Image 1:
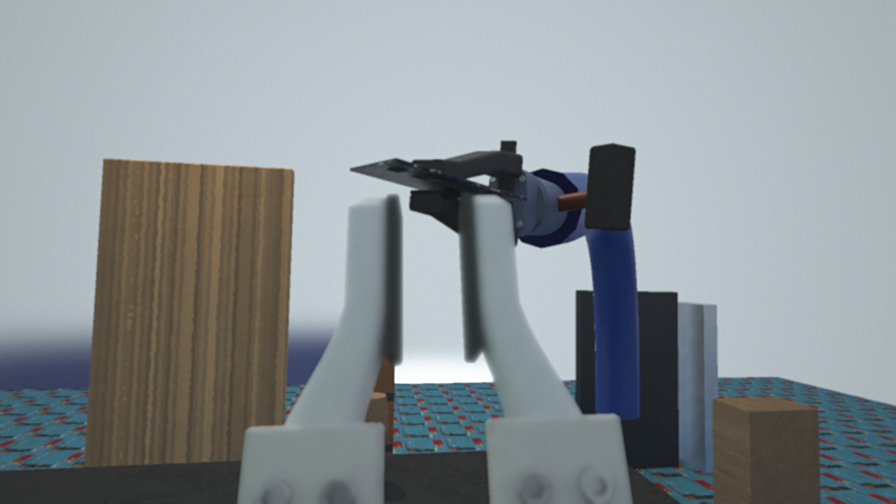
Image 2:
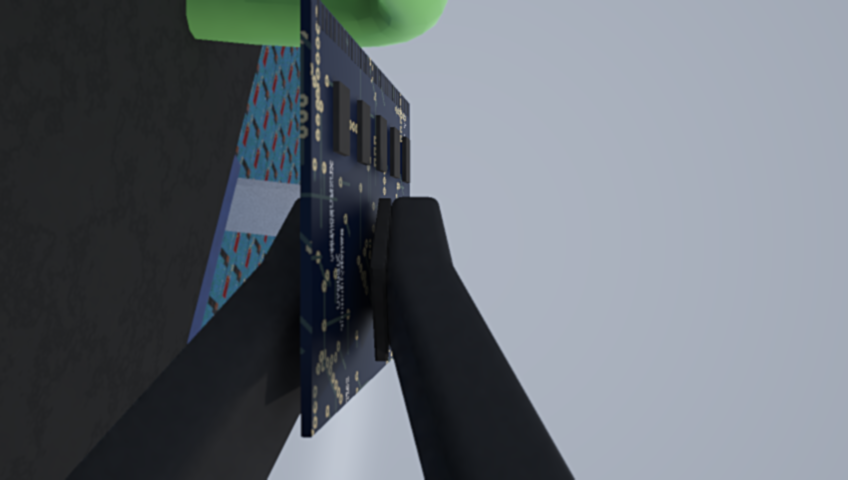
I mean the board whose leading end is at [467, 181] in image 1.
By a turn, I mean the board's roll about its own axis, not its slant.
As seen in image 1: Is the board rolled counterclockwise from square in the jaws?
No

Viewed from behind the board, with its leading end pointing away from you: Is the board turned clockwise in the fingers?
No
